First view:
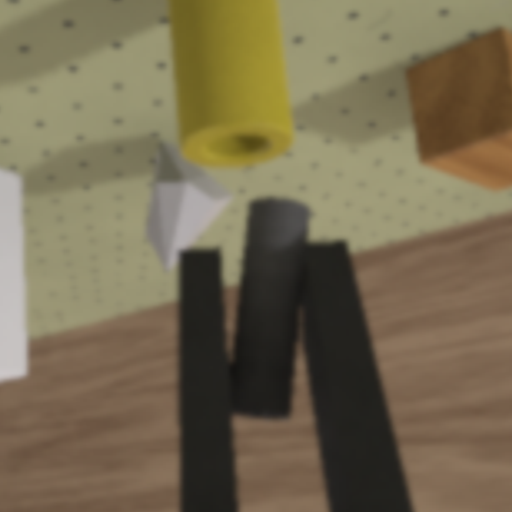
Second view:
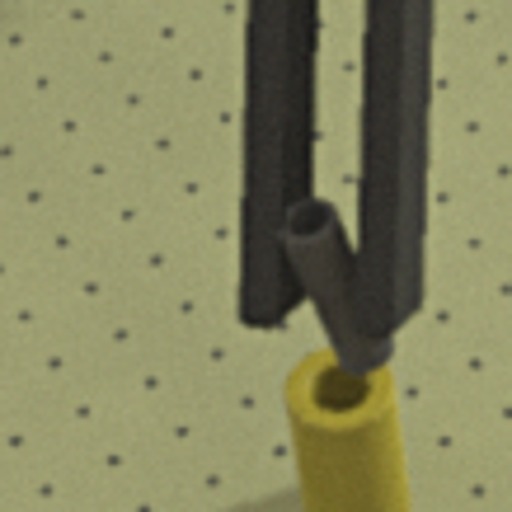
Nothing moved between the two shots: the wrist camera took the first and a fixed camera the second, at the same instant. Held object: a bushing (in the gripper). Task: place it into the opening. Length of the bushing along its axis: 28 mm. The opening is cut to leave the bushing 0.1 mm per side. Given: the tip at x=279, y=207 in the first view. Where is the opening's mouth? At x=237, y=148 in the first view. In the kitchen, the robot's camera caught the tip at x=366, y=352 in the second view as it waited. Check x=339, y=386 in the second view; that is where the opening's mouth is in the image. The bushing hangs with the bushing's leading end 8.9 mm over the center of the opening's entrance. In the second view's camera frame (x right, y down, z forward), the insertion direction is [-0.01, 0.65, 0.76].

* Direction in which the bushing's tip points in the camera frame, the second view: [0.19, 0.66, 0.73]

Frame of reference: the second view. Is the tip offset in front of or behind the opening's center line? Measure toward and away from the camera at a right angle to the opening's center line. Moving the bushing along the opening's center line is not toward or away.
In front

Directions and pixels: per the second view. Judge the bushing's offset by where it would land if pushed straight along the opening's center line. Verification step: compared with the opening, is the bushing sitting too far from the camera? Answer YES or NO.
NO

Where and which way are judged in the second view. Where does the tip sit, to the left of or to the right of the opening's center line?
Right

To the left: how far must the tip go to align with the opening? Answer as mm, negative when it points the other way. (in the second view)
4.5

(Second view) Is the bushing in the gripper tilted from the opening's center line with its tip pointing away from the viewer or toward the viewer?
Toward

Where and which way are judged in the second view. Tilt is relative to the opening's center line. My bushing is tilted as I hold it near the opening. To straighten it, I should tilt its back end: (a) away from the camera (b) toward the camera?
b
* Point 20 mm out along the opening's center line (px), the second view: x=325, y=295
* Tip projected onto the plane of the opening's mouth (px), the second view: x=372, y=391
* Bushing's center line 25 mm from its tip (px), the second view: x=314, y=235
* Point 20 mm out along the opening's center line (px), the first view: x=251, y=289
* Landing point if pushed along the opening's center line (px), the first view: x=272, y=146

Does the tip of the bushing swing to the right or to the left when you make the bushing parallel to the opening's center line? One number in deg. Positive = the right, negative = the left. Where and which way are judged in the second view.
-11.1

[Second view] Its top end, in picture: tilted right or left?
left

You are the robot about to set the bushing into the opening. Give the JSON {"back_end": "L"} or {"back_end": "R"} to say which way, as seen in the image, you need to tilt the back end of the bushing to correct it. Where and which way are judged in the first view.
{"back_end": "R"}

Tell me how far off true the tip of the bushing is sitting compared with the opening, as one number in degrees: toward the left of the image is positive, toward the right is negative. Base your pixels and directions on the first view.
-11.6°
